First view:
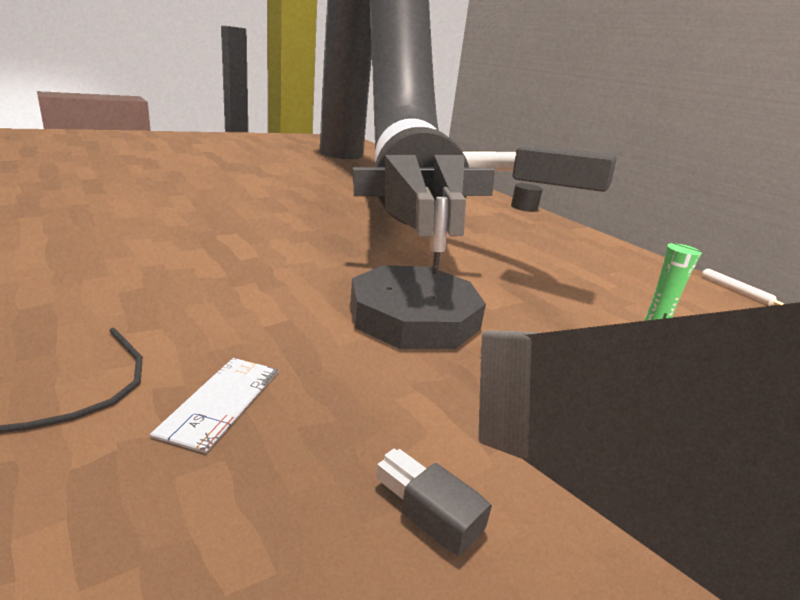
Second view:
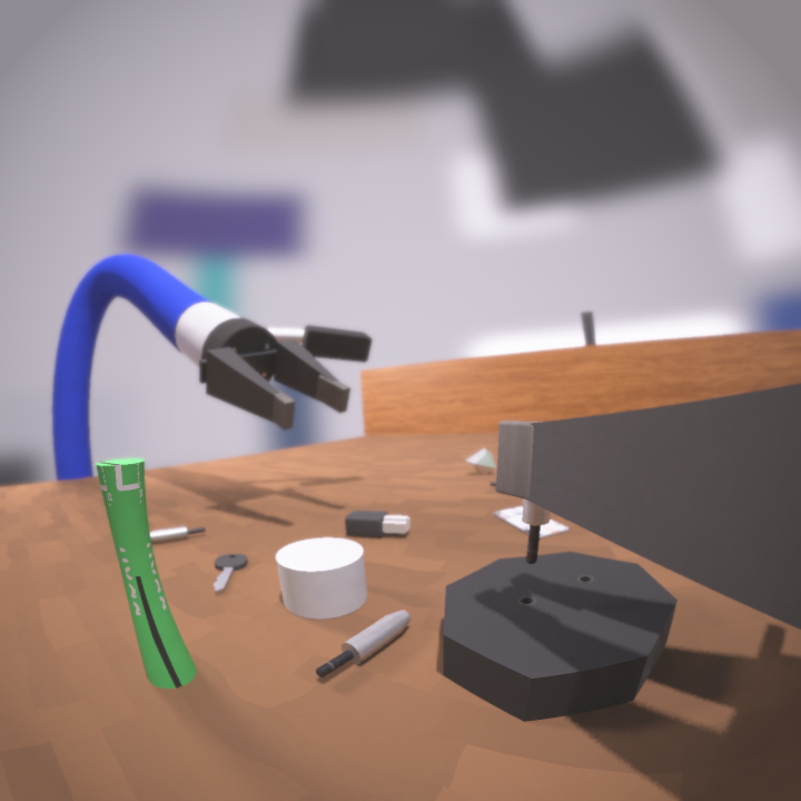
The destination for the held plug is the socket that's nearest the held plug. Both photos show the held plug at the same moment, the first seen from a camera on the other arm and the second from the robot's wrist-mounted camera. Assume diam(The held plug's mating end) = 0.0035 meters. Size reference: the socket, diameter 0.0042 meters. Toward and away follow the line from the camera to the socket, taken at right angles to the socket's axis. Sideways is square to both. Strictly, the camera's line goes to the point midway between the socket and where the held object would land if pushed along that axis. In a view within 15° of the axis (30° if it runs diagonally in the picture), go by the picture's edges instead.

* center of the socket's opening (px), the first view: (431, 297)
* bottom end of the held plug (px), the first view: (435, 273)
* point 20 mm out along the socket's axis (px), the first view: (436, 265)
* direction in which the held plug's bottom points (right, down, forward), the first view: [-0.06, 0.92, 0.40]
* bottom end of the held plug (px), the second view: (531, 562)
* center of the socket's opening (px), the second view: (527, 600)
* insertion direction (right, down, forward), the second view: [0.06, 1.00, -0.02]
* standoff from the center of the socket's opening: 14.6 mm
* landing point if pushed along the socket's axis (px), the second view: (528, 601)
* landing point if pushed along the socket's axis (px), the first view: (431, 296)

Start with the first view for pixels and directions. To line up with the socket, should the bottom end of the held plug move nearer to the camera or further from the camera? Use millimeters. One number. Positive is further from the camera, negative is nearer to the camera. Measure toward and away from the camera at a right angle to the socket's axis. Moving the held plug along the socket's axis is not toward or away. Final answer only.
-0.7

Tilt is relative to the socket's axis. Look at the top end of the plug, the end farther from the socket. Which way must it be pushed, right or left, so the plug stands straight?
Right

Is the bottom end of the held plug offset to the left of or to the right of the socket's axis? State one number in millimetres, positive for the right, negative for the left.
-0.2

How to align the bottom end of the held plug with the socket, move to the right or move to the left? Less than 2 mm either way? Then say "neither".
neither

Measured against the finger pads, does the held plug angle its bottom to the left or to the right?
left

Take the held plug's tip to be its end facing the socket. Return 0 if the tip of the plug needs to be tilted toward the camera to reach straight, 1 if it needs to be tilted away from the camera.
1

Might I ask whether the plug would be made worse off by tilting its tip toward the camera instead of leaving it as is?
Yes
